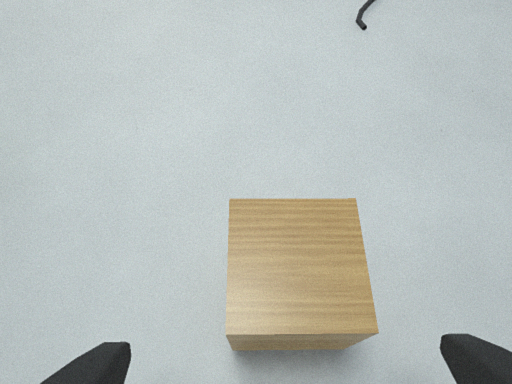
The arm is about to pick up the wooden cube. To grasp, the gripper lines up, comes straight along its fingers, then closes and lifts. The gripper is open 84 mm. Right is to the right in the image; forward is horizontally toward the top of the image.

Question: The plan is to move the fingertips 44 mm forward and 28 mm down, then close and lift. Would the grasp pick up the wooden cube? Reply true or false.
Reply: true
